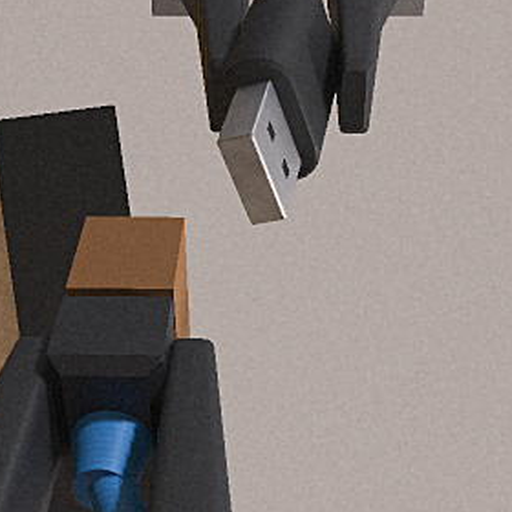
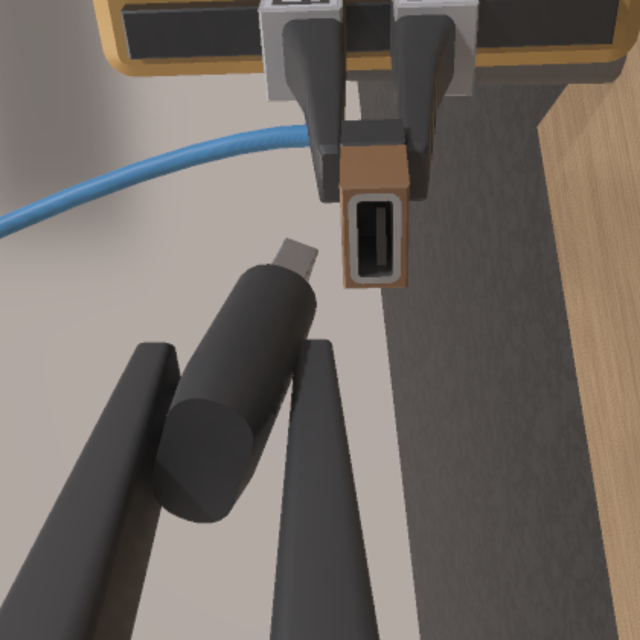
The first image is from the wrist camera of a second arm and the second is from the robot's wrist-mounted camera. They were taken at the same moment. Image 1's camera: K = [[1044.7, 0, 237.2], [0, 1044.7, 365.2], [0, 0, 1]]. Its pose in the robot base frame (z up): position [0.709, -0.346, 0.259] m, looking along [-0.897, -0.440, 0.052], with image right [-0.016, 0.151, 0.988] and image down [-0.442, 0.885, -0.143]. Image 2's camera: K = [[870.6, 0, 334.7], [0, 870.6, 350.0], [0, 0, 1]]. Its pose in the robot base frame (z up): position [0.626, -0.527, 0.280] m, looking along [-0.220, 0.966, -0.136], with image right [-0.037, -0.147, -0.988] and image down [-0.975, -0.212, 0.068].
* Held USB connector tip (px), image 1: [252, 182]
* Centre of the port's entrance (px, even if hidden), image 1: [141, 286]
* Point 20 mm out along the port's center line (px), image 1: [160, 192]
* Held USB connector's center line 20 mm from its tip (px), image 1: [280, 91]
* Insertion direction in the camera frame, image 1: [-0.04, 0.62, -0.78]
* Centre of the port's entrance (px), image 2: [375, 240]
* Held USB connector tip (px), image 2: [289, 282]
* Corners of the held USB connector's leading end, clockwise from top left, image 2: [285, 236], [319, 248], [293, 325], [261, 314]
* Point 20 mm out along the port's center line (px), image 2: [377, 321]
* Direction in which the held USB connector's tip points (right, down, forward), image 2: [0.18, -0.51, 0.84]
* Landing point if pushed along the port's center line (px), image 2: [296, 219]
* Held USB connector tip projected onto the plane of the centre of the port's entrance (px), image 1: [247, 258]
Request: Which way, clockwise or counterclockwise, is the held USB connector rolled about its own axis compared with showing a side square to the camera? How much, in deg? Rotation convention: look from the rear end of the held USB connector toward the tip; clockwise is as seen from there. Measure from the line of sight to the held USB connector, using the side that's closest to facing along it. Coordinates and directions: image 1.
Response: Clockwise, 34°
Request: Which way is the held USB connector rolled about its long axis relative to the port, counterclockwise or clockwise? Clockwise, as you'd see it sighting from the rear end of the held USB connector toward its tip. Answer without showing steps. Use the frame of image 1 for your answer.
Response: Clockwise
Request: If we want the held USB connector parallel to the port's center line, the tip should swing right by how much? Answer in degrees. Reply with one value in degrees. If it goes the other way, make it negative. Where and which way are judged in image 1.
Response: 8
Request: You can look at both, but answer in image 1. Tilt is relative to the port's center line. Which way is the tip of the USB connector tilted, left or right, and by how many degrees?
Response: Left, 8 degrees
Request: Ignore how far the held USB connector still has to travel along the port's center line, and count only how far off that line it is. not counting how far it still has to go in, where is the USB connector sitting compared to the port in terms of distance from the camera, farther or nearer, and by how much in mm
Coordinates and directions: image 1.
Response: nearer, 5.2 mm
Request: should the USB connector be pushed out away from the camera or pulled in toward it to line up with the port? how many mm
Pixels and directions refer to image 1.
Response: pushed out away from the camera, 5.2 mm
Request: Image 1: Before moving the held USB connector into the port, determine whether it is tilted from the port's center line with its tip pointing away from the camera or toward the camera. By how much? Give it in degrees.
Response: Away, 8°
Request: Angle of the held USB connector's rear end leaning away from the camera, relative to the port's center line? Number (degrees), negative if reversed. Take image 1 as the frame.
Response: -8
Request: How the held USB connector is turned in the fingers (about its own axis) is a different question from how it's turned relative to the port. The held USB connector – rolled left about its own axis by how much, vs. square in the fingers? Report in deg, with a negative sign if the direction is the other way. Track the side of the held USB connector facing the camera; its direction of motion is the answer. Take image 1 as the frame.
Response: 20
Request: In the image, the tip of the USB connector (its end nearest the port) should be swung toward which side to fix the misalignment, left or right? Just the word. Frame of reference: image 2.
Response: left
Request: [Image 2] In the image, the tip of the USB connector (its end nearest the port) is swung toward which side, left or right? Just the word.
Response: right
